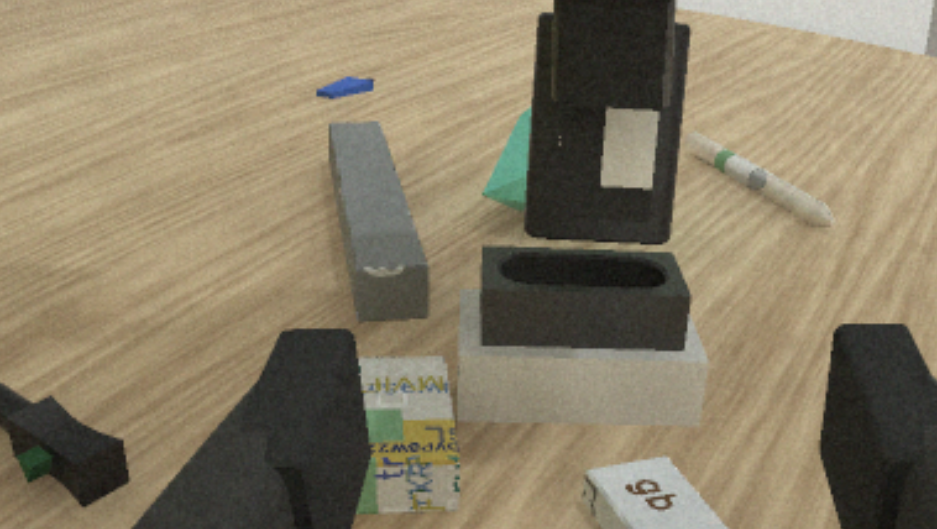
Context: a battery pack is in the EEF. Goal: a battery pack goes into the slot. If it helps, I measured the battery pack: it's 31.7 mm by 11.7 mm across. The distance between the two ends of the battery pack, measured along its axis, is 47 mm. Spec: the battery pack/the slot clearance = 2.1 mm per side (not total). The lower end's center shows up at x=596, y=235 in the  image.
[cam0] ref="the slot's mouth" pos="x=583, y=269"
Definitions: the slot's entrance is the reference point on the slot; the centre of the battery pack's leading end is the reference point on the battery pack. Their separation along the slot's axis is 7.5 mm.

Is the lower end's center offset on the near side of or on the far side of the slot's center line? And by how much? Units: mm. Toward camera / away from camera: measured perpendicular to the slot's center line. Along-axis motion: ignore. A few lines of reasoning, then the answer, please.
Lower end at x=596, y=235, slot at x=583, y=269
Gap along the axis ≈ 7.5 mm
Pushed straight in, it lands at x=593, y=267
Its miss has a component of 3.1 px to the far side
Scale that way ≈ 1.79 px/mm
Offset = 3.1 / 1.79 = 1.7 mm
Final answer: 1.7 mm to the far side
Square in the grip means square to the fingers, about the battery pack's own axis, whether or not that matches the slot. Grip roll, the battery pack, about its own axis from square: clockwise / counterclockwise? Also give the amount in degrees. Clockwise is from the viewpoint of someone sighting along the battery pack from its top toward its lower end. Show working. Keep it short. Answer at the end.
Across its lower end, its midline runs from x=526, y=232 to x=665, y=239
Square in the fingers, that would run from x=527, y=229 to x=666, y=242
So it's rolled about 10° counterclockwise
Final answer: 10 degrees counterclockwise
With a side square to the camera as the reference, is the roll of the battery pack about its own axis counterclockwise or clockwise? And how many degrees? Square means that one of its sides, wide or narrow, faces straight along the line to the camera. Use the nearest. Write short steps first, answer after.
Across its lower end, its midline runs from x=526, y=232 to x=665, y=239
Square to the camera, that would run from x=527, y=230 to x=666, y=241
So it's rolled about 7° counterclockwise
Final answer: 7 degrees counterclockwise
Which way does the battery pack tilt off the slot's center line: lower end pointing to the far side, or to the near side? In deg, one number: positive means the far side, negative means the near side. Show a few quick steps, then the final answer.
If it were straight, the battery pack would be seen about 69° from end-on
It's seen about 76° from end-on
Its top leans 76 - 69 = 7° to the far side, so its lower end points to the near side
Final answer: -7
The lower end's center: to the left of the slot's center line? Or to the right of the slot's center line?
Right
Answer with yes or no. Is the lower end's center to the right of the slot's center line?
Yes
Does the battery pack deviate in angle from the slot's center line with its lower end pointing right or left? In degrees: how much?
0 degrees
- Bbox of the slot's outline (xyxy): [500, 253, 664, 286]
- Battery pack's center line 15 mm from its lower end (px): x=602, y=168
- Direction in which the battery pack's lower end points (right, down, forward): [-0.08, 0.92, 0.37]
